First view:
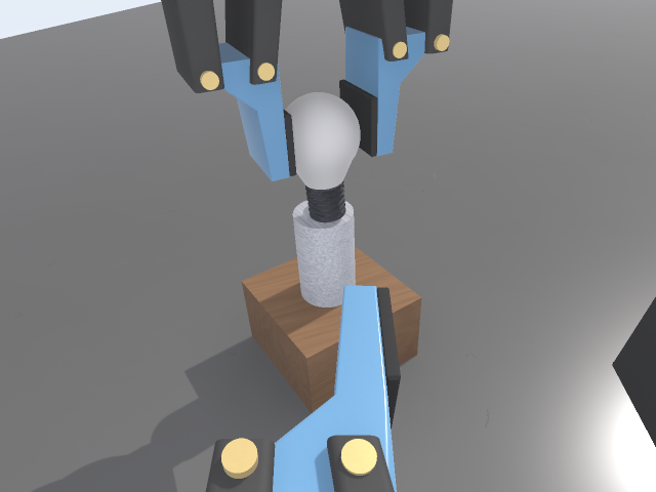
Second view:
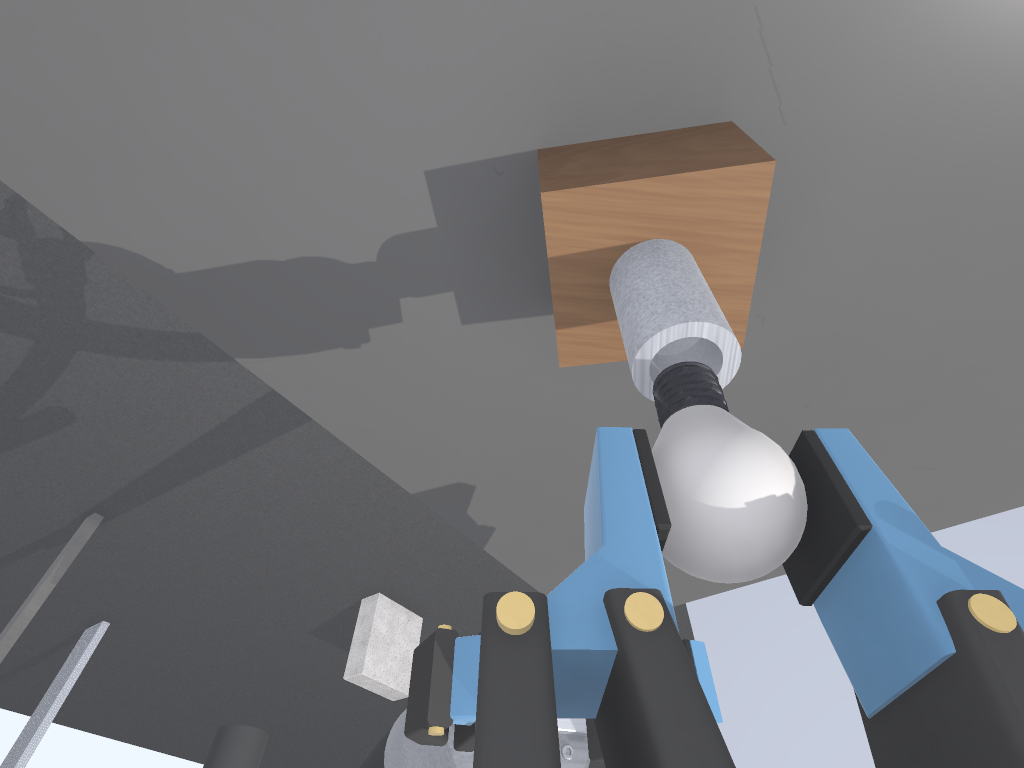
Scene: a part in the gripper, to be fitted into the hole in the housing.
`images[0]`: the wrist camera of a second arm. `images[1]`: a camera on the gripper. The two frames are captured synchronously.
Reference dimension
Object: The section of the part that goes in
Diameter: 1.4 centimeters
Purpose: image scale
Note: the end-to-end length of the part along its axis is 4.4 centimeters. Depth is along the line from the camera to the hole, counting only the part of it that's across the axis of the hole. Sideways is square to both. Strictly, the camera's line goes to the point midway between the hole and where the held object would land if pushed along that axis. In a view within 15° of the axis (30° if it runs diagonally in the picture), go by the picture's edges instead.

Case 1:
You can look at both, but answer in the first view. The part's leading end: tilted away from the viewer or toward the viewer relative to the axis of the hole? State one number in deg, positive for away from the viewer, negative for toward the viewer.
1
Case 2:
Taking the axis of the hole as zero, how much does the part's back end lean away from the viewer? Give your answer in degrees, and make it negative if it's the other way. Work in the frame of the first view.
-1
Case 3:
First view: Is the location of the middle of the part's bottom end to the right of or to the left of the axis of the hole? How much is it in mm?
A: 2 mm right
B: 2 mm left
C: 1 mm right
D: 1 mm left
A
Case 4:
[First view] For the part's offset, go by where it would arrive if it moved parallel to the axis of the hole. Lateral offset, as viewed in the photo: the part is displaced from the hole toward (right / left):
Right
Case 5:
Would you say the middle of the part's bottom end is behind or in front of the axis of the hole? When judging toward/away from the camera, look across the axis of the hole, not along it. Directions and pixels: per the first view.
in front
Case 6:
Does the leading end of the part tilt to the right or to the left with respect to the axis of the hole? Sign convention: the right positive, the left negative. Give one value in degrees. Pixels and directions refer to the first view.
2
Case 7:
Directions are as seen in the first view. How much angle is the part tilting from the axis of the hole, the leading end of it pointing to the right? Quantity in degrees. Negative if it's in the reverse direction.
2
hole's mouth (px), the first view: [323, 211]
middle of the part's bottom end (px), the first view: [327, 213]
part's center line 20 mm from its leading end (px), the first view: [322, 164]
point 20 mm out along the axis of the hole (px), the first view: [320, 163]
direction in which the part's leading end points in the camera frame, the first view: [0.09, 0.80, 0.59]
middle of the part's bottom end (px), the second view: [684, 384]
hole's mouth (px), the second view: [685, 366]
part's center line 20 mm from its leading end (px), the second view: [704, 453]
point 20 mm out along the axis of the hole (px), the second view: [711, 433]
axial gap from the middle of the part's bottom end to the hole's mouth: 1 mm
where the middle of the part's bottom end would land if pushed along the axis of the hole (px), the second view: [682, 380]
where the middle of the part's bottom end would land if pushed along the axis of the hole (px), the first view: [327, 216]
